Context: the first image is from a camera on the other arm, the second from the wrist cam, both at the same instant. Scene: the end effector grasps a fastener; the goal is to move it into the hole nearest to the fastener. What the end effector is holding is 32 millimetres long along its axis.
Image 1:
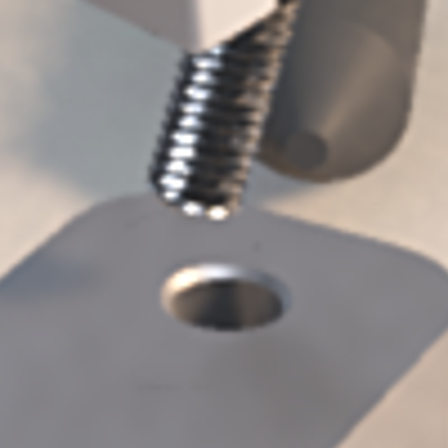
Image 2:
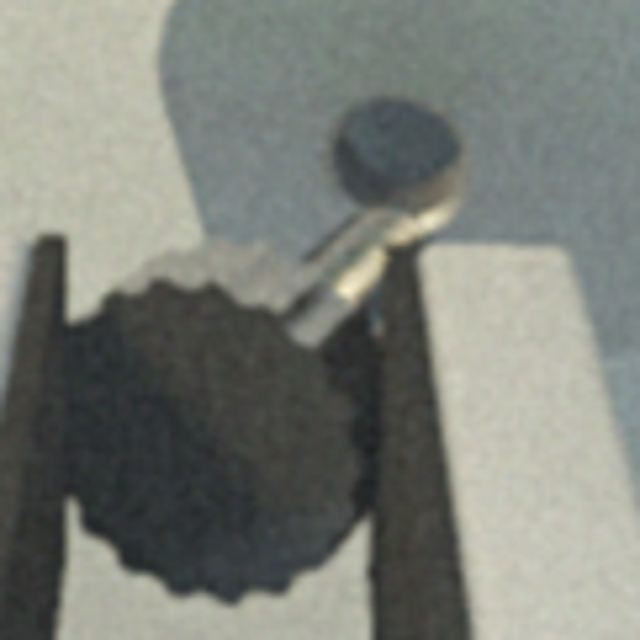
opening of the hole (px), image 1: (226, 297)
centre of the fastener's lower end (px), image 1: (192, 196)
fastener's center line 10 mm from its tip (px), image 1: (225, 81)
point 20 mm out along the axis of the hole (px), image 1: (232, 70)
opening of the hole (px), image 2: (396, 164)
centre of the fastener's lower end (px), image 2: (388, 263)
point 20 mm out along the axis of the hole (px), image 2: (363, 298)
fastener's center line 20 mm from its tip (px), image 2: (275, 370)
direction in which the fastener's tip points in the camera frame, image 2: [0.38, -0.29, 0.88]
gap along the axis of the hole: 7.8 mm
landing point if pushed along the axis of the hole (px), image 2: (400, 213)
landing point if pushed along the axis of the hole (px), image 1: (190, 283)

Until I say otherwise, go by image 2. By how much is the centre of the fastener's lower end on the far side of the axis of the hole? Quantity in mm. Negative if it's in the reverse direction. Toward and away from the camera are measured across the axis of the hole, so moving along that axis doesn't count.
3.5

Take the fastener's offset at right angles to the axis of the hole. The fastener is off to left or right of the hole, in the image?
Right

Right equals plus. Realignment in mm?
-1.0 mm

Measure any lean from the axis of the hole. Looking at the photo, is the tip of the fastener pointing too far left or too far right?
It's pointing too far right.

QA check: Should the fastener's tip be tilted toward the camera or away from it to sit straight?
The tip should be tilted 3.6° toward the camera.

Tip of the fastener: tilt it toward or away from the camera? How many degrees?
Toward, 3.6°

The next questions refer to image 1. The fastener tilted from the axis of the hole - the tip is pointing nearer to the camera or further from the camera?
nearer

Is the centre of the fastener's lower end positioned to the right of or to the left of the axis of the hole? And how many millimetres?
2.9 mm left

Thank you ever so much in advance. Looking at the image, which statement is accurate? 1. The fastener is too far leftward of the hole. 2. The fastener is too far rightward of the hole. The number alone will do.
1
